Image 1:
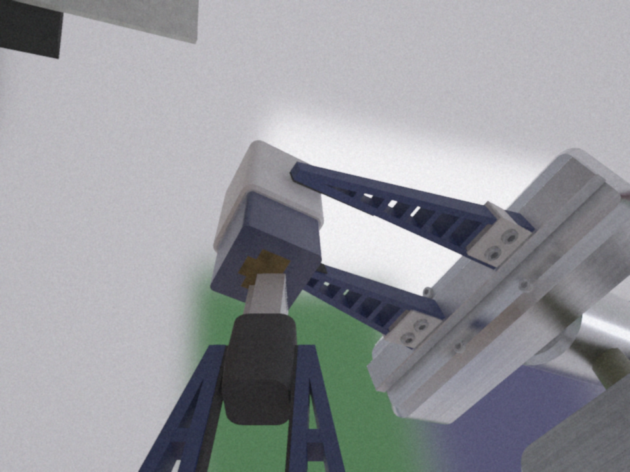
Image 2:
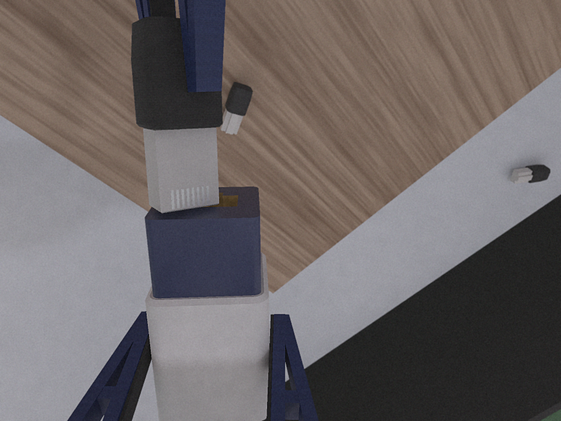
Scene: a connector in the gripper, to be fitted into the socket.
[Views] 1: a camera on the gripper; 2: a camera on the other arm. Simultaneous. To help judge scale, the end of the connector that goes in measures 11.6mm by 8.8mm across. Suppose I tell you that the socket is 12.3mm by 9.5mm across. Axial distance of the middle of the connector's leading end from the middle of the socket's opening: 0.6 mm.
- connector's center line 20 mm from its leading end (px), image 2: [178, 98]
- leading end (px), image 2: [184, 205]
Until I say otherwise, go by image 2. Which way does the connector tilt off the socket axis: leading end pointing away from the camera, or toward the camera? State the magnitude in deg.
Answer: toward, 4.2°
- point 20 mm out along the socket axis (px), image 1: [261, 334]
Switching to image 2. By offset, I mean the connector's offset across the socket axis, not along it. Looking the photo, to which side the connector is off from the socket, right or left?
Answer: Left
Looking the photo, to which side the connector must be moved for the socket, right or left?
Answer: Right
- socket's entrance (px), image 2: [207, 201]
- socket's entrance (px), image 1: [265, 273]
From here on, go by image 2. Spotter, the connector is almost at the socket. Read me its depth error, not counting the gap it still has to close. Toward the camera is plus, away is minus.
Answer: +3.5 mm
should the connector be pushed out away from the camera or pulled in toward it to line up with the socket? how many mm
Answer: pushed out away from the camera, 3.5 mm
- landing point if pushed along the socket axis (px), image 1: [273, 291]
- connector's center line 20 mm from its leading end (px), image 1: [263, 353]
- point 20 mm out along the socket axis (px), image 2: [201, 100]
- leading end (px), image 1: [273, 292]
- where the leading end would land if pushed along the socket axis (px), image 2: [184, 208]
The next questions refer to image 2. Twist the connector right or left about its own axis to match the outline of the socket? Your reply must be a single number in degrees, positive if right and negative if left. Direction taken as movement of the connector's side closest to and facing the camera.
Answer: -30.6
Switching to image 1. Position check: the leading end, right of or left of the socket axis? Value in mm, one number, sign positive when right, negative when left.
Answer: 2.1
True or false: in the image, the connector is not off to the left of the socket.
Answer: True
